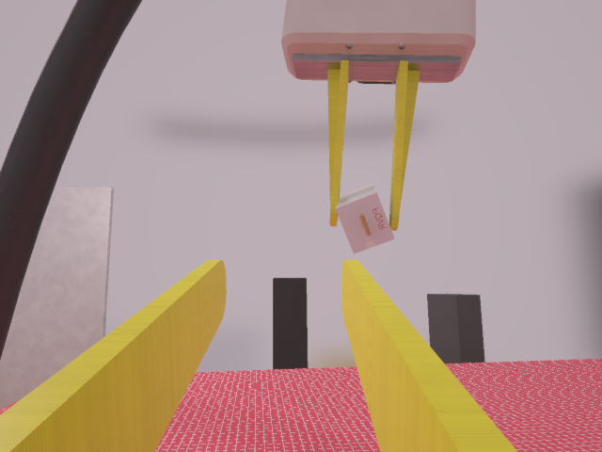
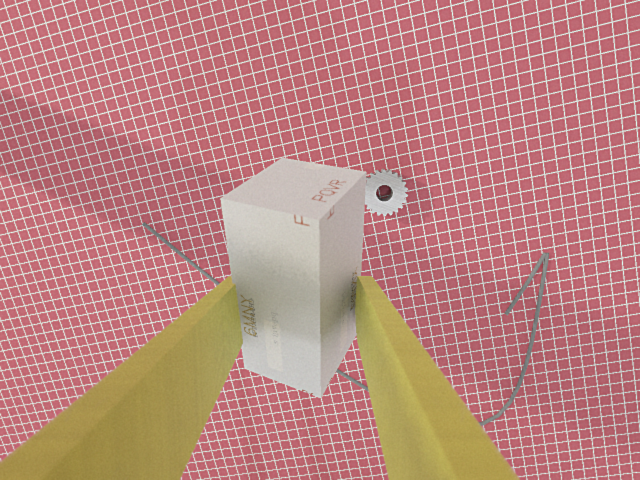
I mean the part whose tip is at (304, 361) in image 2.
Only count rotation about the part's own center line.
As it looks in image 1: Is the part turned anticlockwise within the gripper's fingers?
Yes
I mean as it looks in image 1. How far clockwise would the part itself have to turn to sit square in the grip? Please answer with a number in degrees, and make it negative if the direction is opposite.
25.3
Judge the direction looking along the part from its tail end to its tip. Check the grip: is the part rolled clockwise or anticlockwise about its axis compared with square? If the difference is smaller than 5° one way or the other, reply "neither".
Clockwise
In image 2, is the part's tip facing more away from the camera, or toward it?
Away
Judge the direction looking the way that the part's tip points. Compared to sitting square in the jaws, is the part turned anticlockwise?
No
